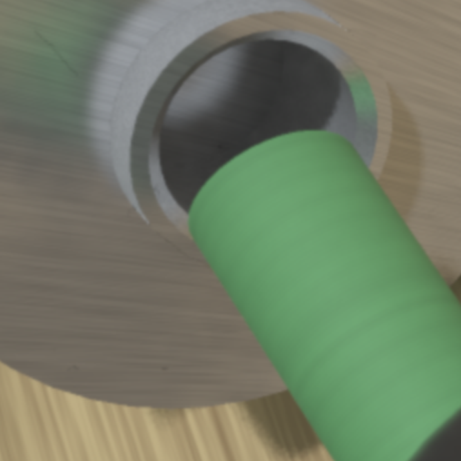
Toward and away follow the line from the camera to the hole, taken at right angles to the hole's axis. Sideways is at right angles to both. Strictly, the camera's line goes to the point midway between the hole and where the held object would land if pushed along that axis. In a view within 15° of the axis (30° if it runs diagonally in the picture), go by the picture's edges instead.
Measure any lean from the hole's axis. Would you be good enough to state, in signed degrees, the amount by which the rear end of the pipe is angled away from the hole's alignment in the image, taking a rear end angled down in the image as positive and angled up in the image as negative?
+11°
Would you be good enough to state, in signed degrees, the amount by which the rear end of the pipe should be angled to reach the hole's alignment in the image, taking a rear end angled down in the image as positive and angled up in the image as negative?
-11°
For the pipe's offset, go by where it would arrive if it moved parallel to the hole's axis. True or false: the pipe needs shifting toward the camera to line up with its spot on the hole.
False
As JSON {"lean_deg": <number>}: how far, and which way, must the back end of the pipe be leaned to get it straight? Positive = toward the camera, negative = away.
{"lean_deg": 19}
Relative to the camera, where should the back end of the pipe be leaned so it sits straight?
Toward the camera
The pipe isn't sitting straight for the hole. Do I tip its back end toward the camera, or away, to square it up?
Toward
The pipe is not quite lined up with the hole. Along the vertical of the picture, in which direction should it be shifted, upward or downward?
Upward
